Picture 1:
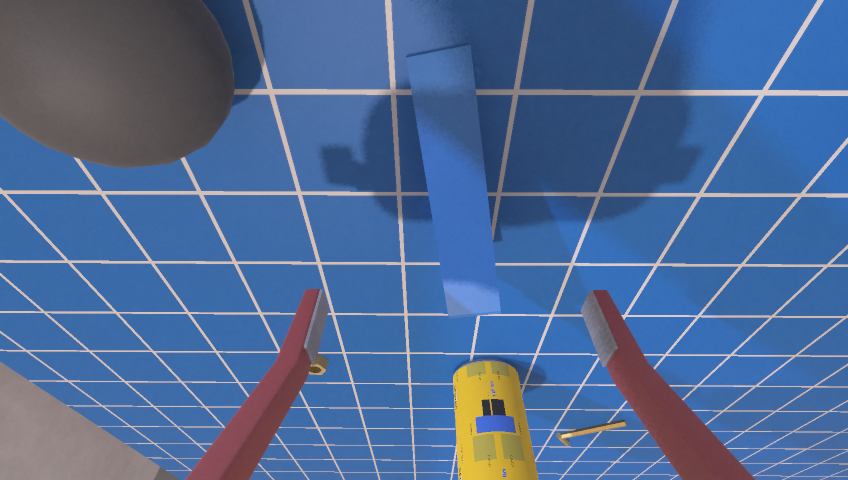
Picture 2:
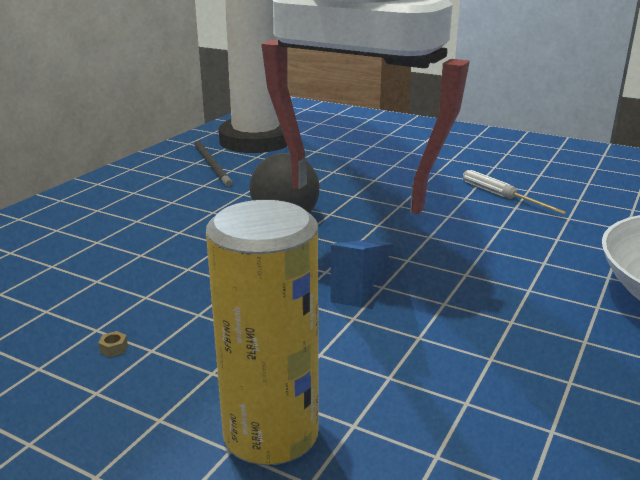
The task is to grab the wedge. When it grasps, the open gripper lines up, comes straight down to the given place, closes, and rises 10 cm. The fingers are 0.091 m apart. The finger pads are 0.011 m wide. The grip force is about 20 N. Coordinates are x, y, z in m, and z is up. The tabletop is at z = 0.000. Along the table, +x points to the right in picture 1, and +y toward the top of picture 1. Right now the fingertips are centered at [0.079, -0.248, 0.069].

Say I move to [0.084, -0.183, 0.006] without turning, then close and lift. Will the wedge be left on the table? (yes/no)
yes

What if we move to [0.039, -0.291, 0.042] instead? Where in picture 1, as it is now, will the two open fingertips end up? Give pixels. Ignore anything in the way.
[273, 311] and [459, 311]

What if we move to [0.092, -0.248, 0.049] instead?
[370, 259] and [601, 259]
